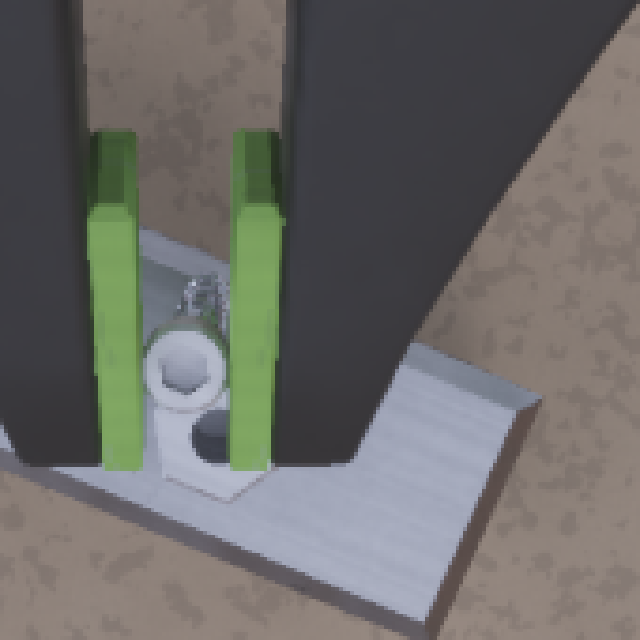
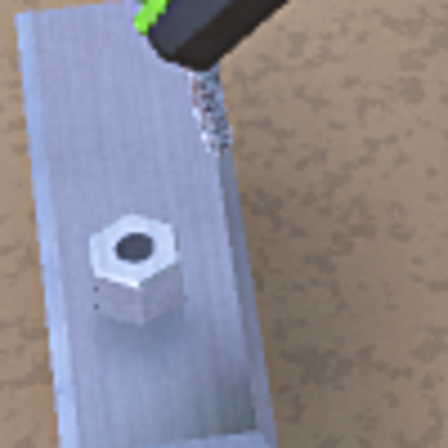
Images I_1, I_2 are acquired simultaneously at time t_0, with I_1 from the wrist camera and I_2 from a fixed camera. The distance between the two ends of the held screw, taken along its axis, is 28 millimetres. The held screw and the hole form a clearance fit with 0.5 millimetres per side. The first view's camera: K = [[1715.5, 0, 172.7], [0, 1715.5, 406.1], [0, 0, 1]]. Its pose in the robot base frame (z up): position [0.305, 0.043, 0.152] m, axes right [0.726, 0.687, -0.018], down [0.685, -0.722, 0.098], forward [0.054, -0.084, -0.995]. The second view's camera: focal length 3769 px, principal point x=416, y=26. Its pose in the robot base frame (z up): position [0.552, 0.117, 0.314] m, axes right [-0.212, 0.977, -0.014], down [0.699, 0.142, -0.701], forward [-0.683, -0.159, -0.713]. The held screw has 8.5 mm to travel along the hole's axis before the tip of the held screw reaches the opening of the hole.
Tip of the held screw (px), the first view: x=208, y=294
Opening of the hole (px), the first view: x=219, y=437
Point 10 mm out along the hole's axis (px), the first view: x=220, y=454
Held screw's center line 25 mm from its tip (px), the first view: x=187, y=361
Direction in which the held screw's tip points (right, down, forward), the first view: [0.07, -0.20, 0.98]
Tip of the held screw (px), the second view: x=218, y=144
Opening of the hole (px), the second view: x=135, y=247
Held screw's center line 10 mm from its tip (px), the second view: x=201, y=77
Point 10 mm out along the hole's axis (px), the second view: x=128, y=180
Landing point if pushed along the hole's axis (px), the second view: x=222, y=201
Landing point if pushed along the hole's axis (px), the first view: x=208, y=290
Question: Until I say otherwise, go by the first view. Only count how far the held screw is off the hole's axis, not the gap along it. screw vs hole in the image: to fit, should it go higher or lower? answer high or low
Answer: low
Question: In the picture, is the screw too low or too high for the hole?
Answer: It's too high in the picture.
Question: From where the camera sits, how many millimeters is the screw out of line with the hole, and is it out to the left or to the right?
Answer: 0.8 mm, to the left
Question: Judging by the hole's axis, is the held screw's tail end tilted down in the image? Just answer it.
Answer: Yes
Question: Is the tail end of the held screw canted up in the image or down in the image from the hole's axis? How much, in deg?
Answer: Down, 6.0°
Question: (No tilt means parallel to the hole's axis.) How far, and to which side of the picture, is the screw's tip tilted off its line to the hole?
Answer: 2.7° to the right
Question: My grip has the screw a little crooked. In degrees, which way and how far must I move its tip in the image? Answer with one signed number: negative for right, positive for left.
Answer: 2.7°
